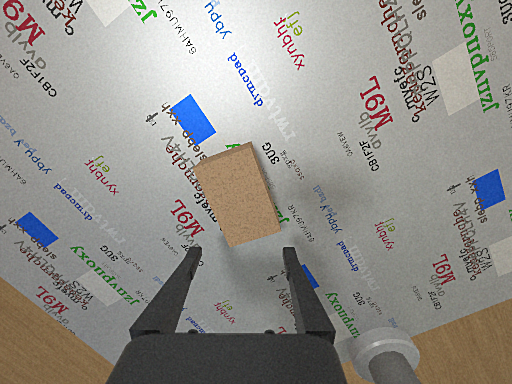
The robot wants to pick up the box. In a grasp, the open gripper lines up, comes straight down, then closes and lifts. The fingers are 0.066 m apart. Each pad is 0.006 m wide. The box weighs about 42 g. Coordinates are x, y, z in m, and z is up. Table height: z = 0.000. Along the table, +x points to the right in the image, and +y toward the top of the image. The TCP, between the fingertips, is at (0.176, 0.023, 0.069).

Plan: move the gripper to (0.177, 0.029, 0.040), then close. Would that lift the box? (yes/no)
no

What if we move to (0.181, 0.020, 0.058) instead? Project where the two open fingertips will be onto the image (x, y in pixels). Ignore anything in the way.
(211, 245) and (286, 246)

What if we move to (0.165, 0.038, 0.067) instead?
(187, 233) and (268, 234)

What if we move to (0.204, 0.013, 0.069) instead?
(236, 260) and (315, 261)

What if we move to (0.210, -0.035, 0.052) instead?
(245, 290) and (312, 290)
